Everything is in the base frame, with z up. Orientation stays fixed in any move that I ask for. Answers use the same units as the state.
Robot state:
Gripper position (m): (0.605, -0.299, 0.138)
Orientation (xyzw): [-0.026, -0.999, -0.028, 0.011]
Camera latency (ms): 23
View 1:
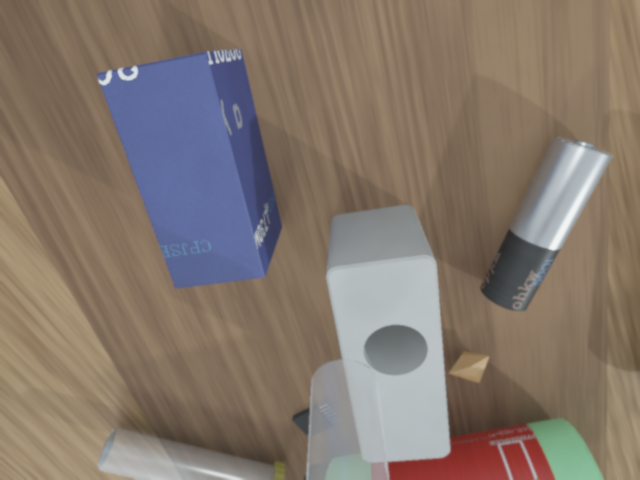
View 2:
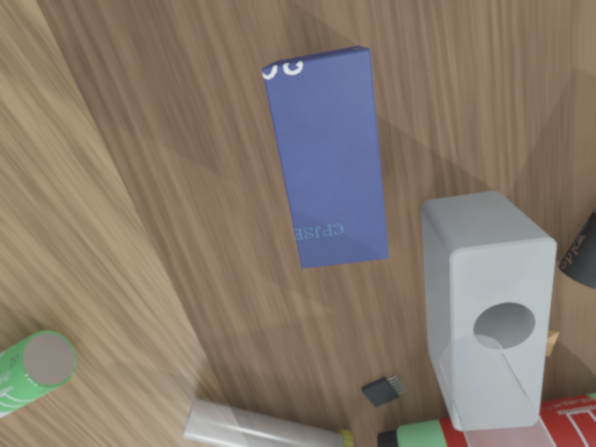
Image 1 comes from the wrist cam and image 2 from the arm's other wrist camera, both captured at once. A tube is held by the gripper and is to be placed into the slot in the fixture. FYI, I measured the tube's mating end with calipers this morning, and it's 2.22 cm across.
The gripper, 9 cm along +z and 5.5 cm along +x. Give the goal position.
(0.660, -0.299, 0.228)
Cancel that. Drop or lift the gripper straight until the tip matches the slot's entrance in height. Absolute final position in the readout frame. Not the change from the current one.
(0.605, -0.299, 0.122)
